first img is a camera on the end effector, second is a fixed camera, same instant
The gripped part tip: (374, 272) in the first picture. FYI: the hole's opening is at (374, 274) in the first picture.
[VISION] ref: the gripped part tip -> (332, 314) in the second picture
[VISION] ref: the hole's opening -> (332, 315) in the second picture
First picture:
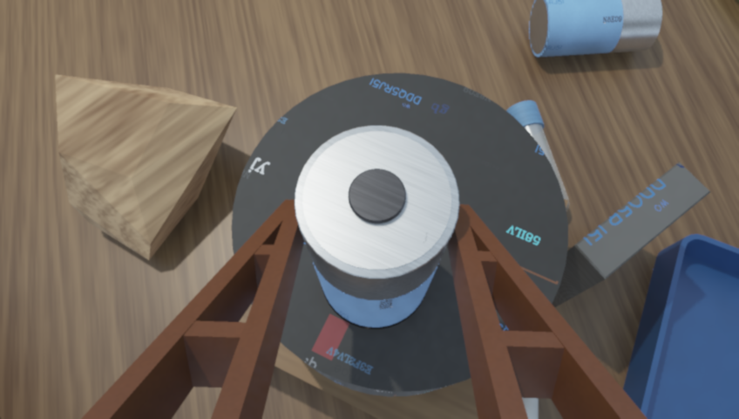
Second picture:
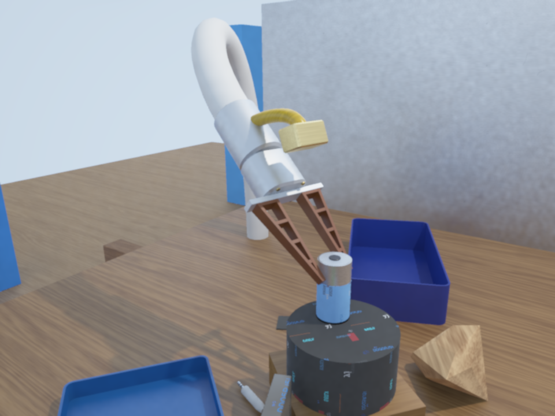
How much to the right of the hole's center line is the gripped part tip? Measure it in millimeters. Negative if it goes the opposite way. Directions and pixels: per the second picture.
0

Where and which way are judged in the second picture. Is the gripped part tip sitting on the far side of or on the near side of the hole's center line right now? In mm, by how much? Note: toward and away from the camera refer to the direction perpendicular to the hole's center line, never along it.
0 mm

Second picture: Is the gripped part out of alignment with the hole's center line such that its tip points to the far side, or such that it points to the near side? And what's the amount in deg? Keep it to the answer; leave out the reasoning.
0.2 degrees to the far side

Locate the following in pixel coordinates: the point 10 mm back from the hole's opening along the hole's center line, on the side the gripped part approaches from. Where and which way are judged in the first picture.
(374, 266)

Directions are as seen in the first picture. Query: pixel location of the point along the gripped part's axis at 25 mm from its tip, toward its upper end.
(375, 249)

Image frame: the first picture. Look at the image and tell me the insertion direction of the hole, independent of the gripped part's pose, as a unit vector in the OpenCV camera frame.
[0.00, 0.35, 0.94]

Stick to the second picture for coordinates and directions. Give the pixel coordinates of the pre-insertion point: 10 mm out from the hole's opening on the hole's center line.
(332, 306)

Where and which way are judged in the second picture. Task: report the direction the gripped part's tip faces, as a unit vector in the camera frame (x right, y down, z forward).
[0.01, 0.95, 0.31]

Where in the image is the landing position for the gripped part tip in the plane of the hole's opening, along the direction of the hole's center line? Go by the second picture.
(332, 315)

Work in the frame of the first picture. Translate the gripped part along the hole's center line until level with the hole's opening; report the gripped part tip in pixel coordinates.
(374, 274)
